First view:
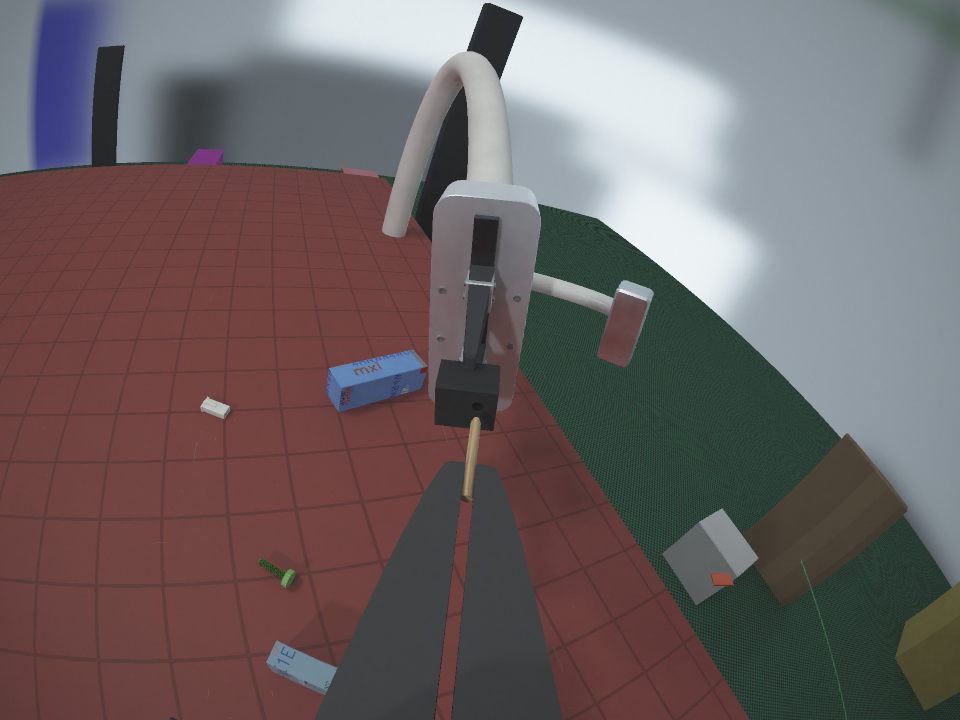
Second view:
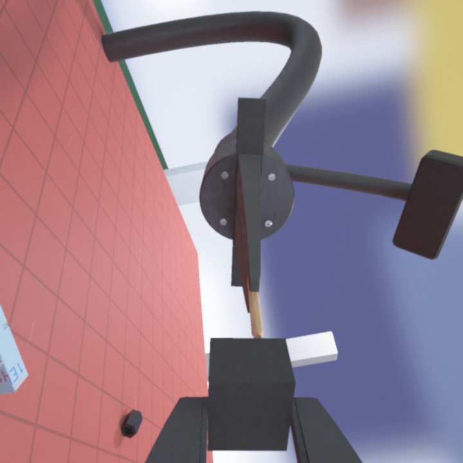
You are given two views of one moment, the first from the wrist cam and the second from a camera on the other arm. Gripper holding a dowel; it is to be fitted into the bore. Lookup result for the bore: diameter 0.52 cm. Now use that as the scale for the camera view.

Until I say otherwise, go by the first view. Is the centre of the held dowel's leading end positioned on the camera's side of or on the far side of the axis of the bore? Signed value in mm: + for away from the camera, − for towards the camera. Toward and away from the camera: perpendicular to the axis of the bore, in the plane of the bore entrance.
-1.8

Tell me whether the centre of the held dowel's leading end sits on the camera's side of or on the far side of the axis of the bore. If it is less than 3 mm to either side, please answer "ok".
ok
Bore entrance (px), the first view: (477, 406)
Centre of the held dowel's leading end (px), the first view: (476, 419)
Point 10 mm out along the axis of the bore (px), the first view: (476, 422)
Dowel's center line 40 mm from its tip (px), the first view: (467, 493)
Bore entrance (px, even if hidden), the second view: (255, 356)
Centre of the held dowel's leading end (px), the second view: (257, 337)
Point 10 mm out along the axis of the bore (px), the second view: (252, 337)
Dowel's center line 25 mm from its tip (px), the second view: (253, 298)
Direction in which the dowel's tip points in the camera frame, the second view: [0.01, 0.40, -0.92]
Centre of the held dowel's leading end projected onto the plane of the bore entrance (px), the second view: (260, 356)
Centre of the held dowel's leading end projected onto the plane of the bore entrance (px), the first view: (477, 403)
